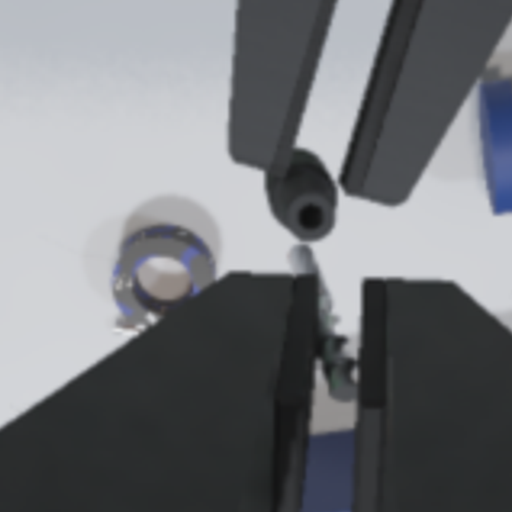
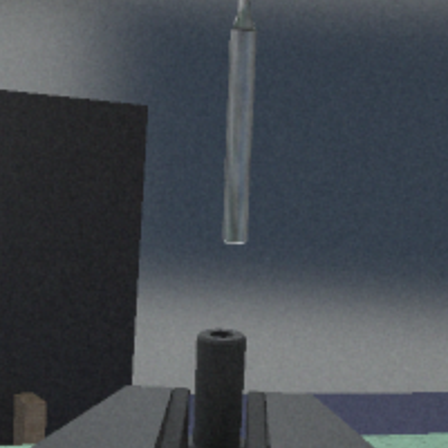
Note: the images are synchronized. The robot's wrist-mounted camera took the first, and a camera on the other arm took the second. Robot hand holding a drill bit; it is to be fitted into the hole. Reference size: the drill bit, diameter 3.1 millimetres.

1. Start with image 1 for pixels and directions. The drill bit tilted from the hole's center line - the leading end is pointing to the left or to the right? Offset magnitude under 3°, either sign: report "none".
none
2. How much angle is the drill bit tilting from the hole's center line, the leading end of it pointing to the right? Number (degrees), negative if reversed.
-1
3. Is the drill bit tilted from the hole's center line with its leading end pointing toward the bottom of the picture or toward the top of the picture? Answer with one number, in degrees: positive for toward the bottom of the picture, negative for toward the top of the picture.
0
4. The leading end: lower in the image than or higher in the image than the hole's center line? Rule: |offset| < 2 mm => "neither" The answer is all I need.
Lower
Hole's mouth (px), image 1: (310,217)
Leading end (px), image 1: (300,256)
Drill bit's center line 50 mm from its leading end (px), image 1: (342,373)
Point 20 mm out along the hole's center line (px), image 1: (322,247)
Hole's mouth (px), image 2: (221,334)
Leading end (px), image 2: (234,242)
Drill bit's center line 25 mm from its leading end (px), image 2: (243,28)
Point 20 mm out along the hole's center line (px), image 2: (229,174)
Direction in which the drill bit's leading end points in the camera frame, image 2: [-0.01, 0.92, 0.39]
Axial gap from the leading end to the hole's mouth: 11 mm
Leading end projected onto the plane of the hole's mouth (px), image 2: (230,328)
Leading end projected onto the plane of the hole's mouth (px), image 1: (295,238)
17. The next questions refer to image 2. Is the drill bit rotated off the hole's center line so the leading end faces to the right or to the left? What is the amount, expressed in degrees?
Right, 1°
